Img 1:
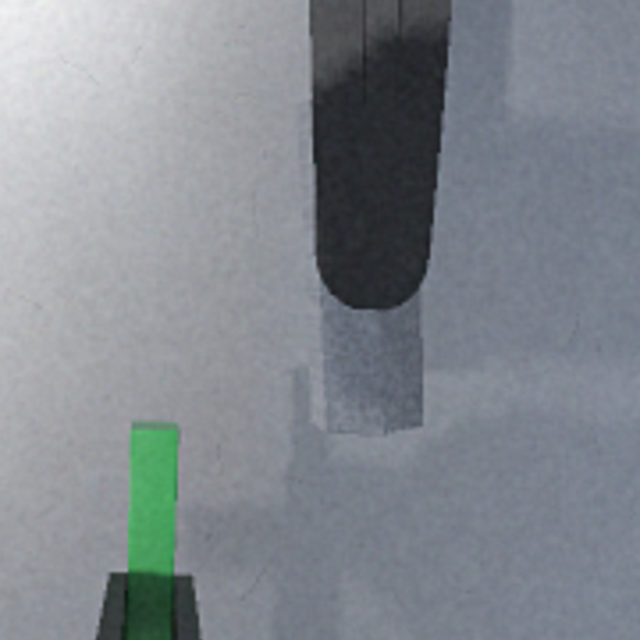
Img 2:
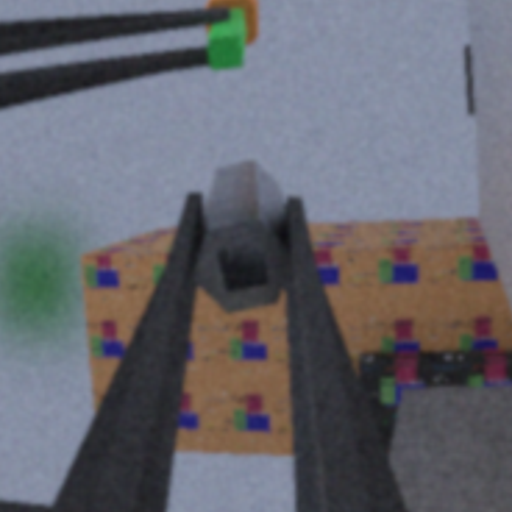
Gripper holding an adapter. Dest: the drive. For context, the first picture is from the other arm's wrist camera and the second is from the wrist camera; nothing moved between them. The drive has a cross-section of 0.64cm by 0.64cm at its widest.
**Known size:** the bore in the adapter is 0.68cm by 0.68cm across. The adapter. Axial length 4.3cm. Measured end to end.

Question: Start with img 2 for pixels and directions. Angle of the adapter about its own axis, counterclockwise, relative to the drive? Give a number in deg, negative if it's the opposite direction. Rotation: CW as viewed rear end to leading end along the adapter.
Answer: 5
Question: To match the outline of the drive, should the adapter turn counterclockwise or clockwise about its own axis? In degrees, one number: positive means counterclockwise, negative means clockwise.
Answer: -5
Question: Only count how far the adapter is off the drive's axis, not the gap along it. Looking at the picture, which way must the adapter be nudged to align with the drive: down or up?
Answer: Up
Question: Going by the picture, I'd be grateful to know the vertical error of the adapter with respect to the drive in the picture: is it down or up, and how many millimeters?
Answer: Down, 28.3 mm
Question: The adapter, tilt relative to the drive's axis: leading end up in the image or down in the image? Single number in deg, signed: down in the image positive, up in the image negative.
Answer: 5
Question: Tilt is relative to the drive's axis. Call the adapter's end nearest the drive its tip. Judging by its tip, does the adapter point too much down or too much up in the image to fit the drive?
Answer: down
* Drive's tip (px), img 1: [154, 426]
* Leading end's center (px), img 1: [367, 426]
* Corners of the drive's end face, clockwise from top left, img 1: [131, 421], [178, 422], [179, 431], [130, 429]
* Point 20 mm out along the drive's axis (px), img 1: [158, 275]
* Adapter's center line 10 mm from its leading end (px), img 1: [365, 352]
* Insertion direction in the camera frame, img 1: [-0.02, 0.96, 0.28]
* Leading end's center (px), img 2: [243, 195]
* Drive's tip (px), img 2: [225, 53]
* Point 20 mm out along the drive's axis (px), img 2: [220, 73]
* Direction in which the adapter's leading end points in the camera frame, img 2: [0.02, -0.23, 0.97]
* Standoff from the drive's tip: 1.0 mm
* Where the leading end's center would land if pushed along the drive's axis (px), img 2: [243, 193]
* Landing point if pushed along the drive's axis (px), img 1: [366, 433]
